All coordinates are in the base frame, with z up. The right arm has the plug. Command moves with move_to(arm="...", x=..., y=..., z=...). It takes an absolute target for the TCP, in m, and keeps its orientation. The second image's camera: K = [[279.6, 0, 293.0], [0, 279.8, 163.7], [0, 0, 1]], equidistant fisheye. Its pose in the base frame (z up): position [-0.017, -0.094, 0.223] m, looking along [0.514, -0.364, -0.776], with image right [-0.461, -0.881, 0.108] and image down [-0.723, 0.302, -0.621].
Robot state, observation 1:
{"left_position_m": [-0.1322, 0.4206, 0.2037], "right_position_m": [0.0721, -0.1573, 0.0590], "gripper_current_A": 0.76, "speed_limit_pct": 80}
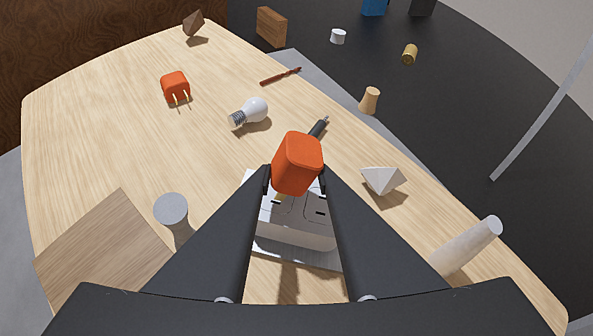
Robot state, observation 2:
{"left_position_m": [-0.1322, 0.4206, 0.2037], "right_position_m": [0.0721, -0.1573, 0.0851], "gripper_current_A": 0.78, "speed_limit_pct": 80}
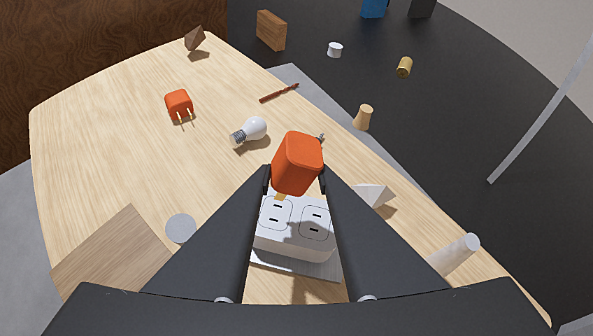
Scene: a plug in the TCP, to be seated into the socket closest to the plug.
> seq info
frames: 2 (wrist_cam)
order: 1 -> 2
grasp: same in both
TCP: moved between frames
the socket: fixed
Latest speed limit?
80%

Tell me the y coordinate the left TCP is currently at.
0.4206
